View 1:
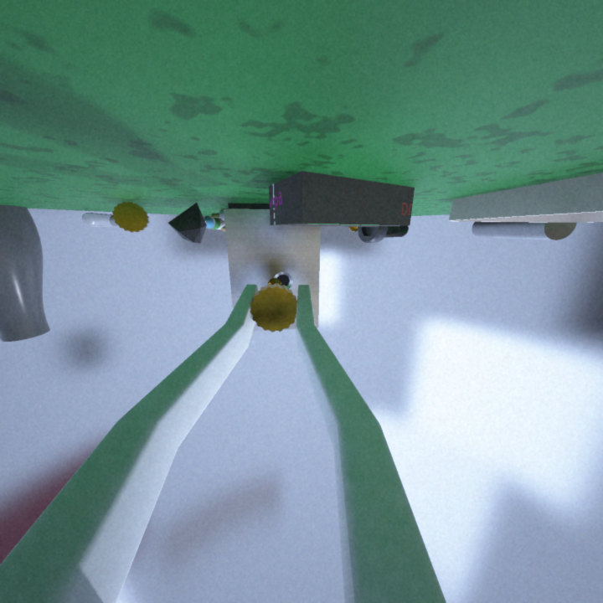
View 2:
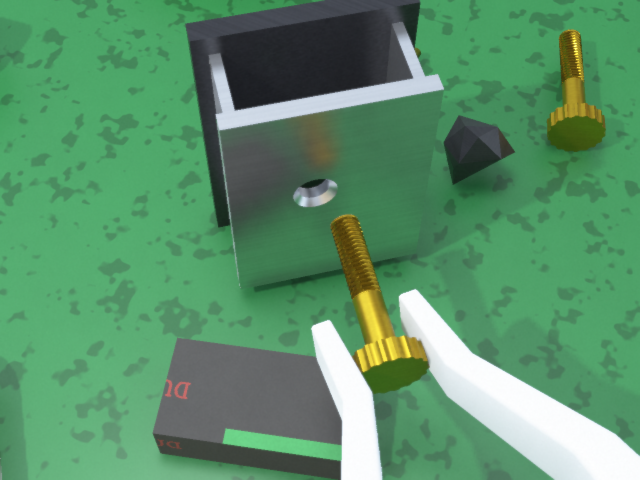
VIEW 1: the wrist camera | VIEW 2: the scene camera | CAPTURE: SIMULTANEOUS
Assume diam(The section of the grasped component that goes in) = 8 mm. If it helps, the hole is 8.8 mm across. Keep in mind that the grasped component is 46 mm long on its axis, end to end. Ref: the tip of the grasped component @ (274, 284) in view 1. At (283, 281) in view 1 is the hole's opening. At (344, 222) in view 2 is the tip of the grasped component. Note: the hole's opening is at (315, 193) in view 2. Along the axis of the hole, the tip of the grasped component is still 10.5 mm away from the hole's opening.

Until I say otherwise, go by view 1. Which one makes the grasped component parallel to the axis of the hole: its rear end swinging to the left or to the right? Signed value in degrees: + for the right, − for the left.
0
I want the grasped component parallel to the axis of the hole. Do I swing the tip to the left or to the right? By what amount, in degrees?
0°
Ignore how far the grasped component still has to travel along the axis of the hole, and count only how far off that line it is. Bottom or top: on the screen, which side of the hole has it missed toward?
top
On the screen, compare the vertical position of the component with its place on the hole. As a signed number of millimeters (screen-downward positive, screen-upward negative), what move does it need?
+1 mm
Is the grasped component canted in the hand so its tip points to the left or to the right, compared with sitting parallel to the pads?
Left
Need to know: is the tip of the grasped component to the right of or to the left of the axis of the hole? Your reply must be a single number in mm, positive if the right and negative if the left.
-5
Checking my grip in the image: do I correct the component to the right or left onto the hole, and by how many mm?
Right, 5 mm
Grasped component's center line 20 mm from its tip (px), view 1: (274, 293)
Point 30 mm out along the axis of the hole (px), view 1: (285, 294)
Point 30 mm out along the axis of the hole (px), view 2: (343, 286)
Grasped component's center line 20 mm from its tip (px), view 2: (363, 285)
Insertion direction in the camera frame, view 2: [-0.24, -0.82, 0.53]
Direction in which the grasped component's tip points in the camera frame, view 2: [-0.23, -0.82, 0.53]
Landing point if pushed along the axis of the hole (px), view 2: (334, 191)
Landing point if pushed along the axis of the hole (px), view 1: (274, 280)
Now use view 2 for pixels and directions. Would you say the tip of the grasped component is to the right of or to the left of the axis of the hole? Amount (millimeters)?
5 mm right
